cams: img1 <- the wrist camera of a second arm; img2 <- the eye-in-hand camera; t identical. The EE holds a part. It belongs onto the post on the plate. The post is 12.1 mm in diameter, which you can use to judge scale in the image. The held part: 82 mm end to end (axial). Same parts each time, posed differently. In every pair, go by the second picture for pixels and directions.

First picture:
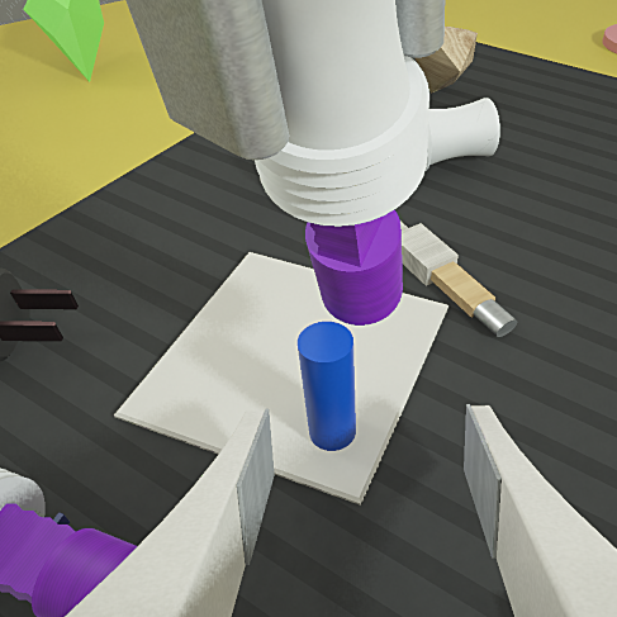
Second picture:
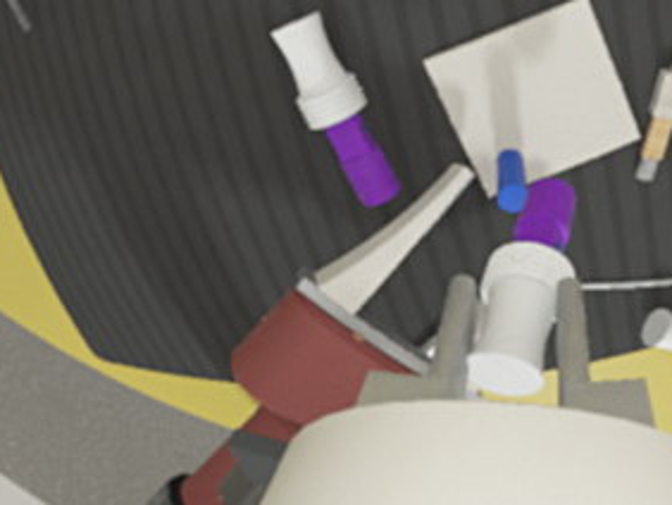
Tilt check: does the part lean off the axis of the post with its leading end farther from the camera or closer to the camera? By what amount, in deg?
closer, 7 deg
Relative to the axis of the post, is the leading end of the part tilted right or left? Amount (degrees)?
right, 16 deg
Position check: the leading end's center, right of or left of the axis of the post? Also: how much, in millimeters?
right, 14.1 mm
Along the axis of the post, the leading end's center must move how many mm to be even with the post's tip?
3.9 mm

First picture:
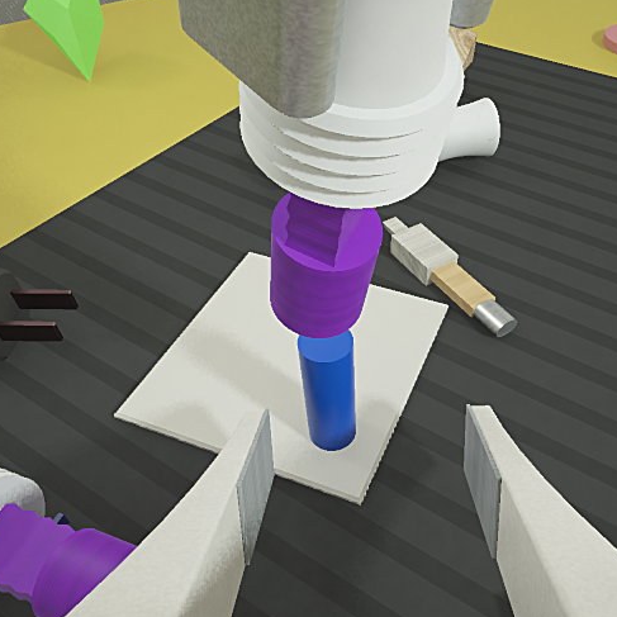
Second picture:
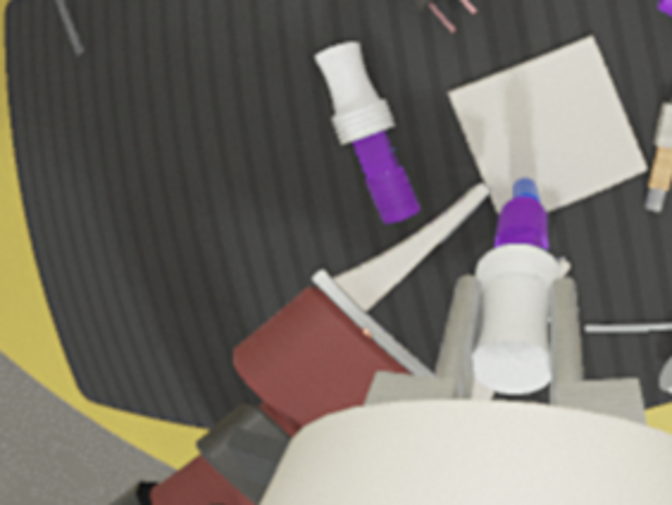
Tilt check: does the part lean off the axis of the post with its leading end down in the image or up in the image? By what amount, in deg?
up, 16 deg
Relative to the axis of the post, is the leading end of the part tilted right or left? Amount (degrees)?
right, 3 deg
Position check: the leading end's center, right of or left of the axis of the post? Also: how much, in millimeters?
left, 1.5 mm
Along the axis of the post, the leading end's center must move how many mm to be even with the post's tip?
13.4 mm

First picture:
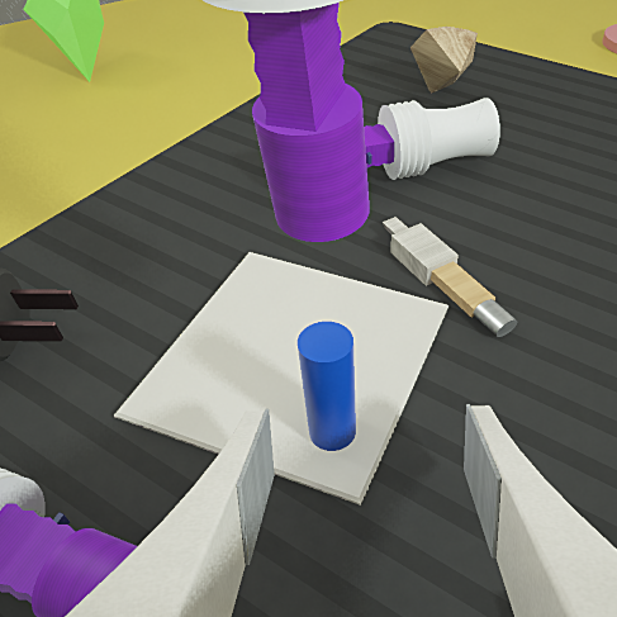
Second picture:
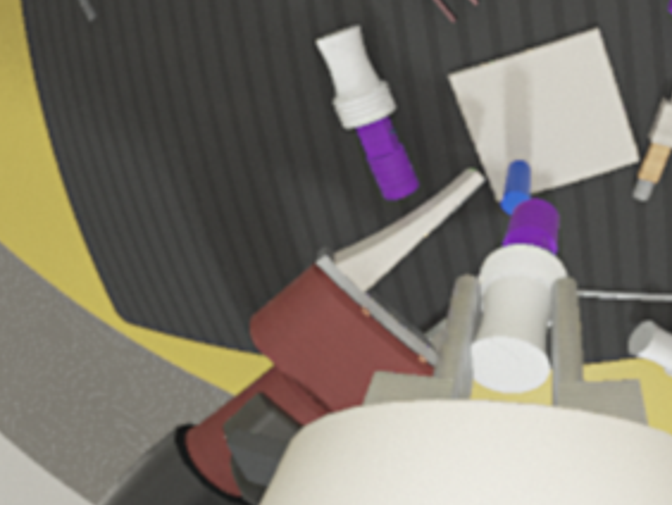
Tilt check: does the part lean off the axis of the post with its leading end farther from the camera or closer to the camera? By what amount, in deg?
farther, 1 deg
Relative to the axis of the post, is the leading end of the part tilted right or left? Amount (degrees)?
right, 4 deg
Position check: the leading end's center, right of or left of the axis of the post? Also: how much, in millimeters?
right, 8.2 mm
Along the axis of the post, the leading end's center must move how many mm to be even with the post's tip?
24.8 mm

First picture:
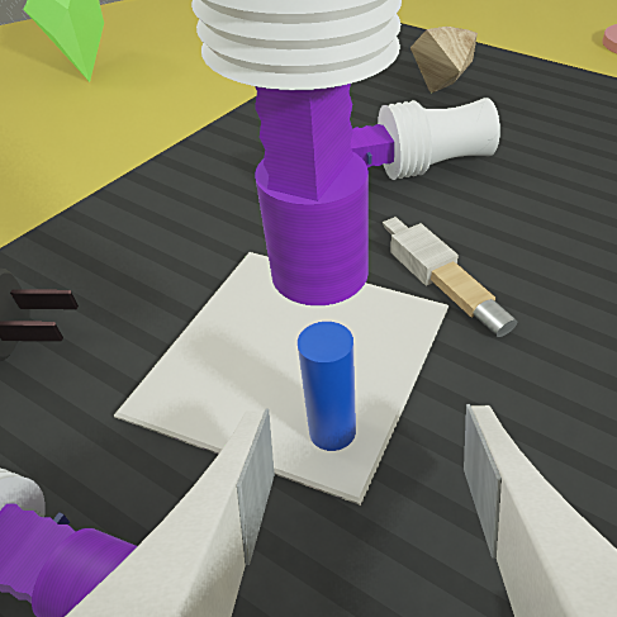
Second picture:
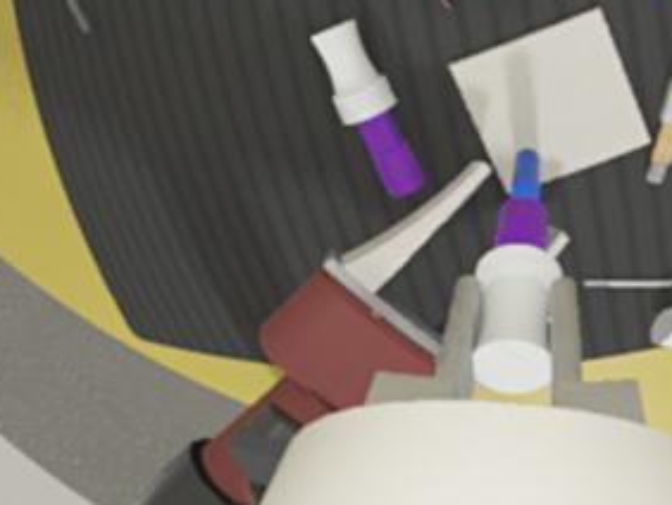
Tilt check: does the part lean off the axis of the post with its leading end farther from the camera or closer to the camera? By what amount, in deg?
0 deg
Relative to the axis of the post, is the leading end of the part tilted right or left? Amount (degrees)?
0 deg
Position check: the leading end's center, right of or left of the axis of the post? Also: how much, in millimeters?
0.0 mm
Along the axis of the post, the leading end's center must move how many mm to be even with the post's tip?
18.7 mm

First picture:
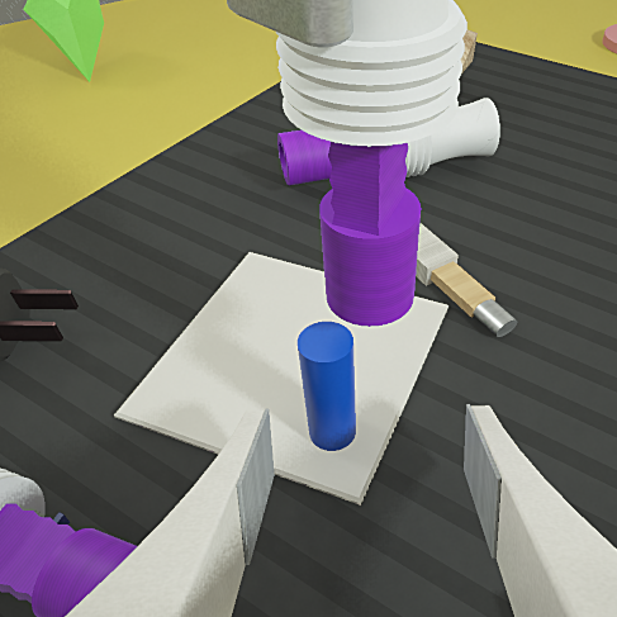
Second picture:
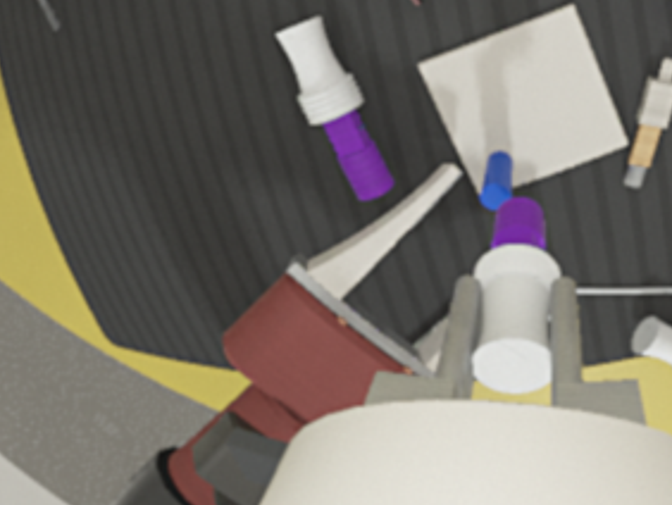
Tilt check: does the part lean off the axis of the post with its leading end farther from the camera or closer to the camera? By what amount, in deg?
0 deg
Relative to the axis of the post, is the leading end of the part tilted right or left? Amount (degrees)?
0 deg
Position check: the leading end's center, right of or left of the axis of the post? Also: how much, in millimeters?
right, 9.9 mm
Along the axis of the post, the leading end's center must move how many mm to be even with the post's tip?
9.1 mm
